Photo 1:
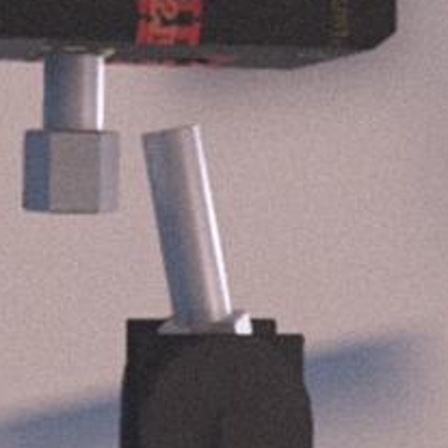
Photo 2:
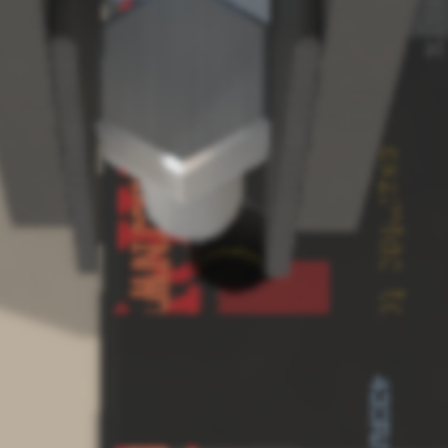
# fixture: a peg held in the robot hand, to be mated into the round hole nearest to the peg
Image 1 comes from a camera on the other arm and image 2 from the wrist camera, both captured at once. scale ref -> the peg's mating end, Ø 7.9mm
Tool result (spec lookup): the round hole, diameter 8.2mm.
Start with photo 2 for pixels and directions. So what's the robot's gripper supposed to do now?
Tilt the peg's tail end 11° away from the camera, pivoting on its leading end. Shift the peg 3.7 mm right and 1.1 mm towards the camera. Then push it straight in.
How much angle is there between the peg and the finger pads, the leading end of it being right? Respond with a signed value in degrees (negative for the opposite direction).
1
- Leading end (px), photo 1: (168, 129)
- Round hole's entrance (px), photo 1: (183, 60)
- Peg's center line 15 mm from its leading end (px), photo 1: (187, 236)
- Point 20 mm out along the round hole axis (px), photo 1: (181, 209)
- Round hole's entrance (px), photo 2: (234, 247)
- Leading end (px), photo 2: (192, 191)
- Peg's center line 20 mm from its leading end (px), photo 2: (187, 134)
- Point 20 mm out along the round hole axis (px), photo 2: (241, 150)
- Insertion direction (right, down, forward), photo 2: [0.01, 0.19, 0.98]
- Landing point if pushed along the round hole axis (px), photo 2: (191, 233)
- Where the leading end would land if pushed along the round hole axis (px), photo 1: (169, 62)
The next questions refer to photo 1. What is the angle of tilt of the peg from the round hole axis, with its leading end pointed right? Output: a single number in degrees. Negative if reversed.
-11
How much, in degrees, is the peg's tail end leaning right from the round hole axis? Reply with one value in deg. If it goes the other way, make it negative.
11
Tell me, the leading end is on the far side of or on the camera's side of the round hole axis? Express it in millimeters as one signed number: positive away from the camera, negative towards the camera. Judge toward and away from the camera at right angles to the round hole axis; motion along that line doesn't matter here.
3.4
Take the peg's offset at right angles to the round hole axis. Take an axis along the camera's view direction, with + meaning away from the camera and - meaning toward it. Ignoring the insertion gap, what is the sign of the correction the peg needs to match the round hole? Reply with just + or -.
-
